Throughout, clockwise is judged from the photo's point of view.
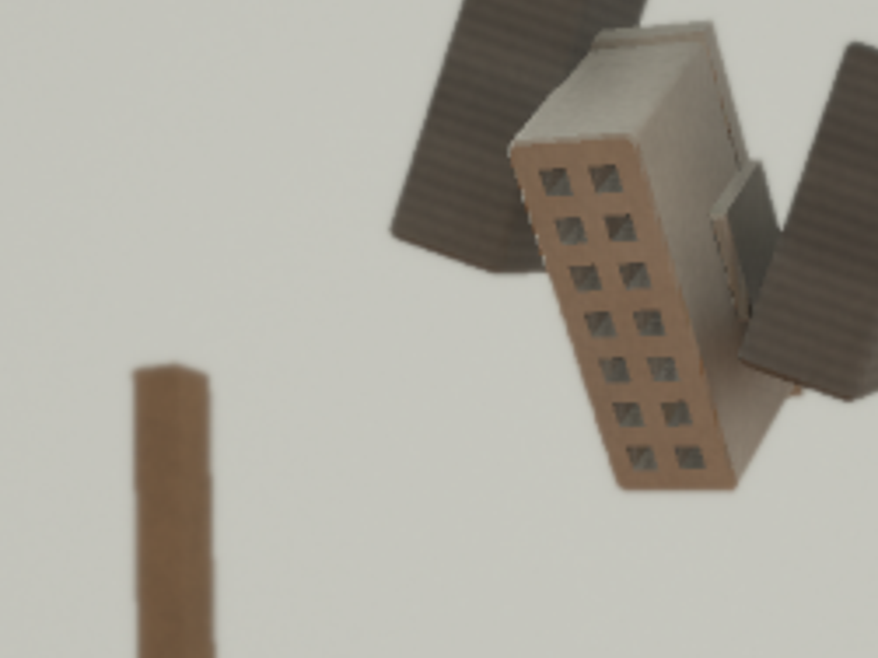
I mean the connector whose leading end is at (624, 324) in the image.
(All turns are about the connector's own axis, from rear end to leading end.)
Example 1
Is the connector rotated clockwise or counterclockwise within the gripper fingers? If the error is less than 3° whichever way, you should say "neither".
Counterclockwise
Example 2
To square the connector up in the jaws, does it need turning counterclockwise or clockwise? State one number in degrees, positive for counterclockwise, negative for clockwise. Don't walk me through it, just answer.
-25
